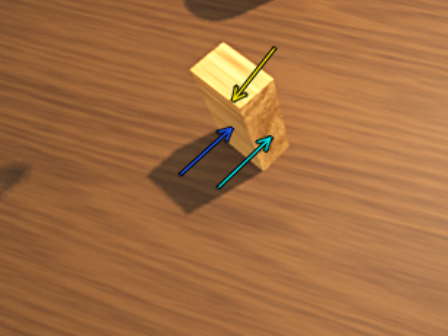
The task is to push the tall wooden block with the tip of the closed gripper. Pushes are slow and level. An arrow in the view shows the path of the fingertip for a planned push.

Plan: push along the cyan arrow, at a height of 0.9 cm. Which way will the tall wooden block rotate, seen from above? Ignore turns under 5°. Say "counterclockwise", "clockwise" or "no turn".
counterclockwise
